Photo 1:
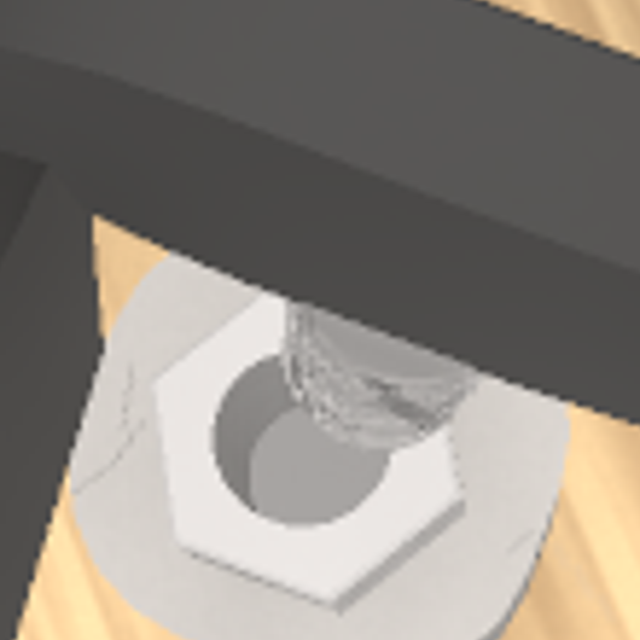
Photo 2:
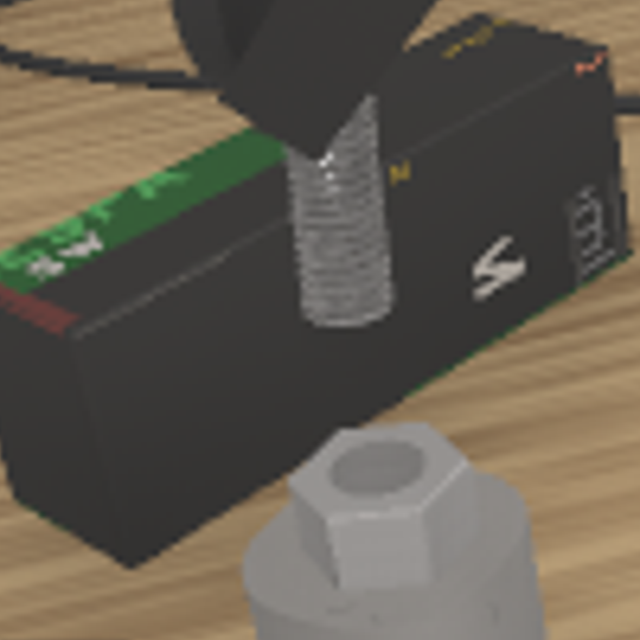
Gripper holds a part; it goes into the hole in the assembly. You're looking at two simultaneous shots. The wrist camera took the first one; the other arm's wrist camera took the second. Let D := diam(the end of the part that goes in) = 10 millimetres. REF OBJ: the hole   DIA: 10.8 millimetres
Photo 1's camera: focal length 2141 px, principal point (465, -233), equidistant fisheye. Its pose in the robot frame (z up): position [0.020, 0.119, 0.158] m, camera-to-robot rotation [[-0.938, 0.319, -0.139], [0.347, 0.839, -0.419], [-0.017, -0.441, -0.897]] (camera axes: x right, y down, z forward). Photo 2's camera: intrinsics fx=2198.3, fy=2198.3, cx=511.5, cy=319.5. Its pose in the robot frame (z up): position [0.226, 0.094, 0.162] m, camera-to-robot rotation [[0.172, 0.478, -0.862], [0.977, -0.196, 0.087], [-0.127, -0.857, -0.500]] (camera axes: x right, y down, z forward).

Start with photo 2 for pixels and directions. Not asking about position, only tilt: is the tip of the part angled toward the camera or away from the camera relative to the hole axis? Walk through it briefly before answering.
Tip at (348, 308)
10 mm back along its center line: (339, 221)
If it were straight, that would be at (332, 226)
The difference has a component of 3.7 px away from the camera
At about 4.3 px/mm, that's 3.7 / 4.3 = 0.9 mm
Its top leans asin(0.9 / 10) = 5° that way, so its tip points toward the camera
So: Toward

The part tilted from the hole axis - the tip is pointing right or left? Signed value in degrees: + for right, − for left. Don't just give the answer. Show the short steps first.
Tip at (348, 308)
10 mm back along its center line: (339, 221)
If it were straight, that would be at (332, 226)
The difference has a component of 7.3 px right
At about 9.54 px/mm, that's 7.3 / 9.54 = 0.8 mm
Its top leans asin(0.8 / 10) = 5° that way, so its tip points left
So: -5

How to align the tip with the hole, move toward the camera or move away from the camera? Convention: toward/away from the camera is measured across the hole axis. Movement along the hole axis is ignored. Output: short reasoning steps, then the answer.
Tip at (348, 308), hole at (378, 467)
Gap along the axis ≈ 17.0 mm
Pushed straight in, it lands at (373, 439)
Its miss has a component of 28.4 px away from the camera
Scale that way ≈ 4.94 px/mm
Offset = 28.4 / 4.94 = 5.7 mm
So: Toward
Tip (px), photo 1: (378, 357)
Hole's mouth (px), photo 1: (302, 437)
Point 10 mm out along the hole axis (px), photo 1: (286, 411)
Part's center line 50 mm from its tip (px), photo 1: (466, 127)
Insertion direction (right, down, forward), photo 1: [0.02, 0.44, 0.90]
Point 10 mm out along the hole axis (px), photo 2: (363, 390)
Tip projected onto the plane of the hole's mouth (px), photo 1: (394, 408)

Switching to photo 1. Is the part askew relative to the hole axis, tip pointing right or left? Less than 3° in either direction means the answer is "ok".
Left

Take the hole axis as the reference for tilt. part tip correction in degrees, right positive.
6
